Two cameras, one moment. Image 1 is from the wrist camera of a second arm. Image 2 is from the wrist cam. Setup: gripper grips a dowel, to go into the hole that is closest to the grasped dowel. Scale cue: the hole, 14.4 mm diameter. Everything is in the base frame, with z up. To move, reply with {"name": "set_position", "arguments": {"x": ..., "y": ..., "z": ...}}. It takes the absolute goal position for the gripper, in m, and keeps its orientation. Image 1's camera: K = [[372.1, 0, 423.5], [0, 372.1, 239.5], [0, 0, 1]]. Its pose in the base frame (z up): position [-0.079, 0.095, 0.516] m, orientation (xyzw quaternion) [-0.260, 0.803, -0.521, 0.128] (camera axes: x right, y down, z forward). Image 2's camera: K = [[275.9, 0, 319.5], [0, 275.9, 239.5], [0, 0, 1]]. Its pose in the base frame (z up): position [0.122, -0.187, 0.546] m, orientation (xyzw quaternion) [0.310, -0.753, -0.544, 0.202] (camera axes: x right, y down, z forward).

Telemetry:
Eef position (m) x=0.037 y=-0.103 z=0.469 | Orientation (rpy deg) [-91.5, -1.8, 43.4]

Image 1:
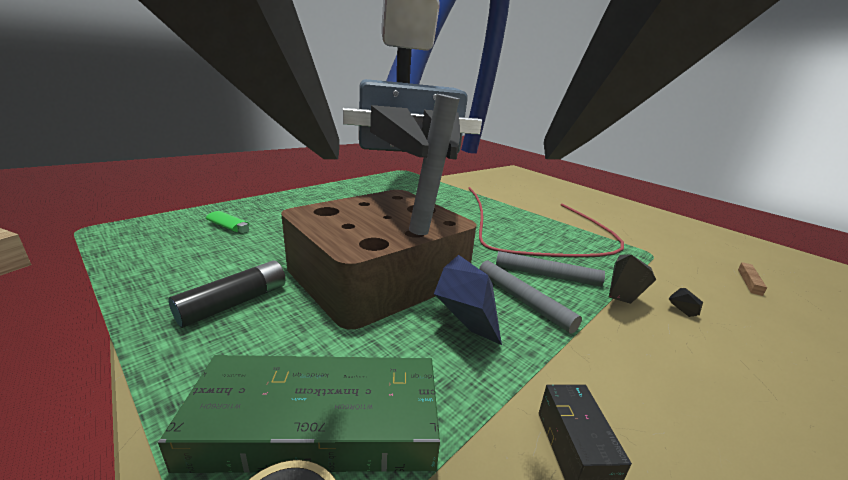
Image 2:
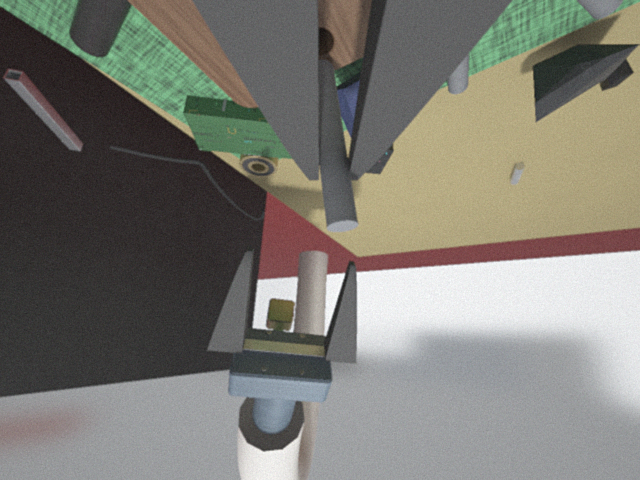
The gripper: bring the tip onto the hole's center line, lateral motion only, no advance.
{"name": "set_position", "arguments": {"x": 0.045, "y": -0.110, "z": 0.469}}
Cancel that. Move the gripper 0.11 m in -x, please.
{"name": "set_position", "arguments": {"x": -0.073, "y": -0.103, "z": 0.469}}
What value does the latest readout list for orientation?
[-91.5, -1.8, 43.4]
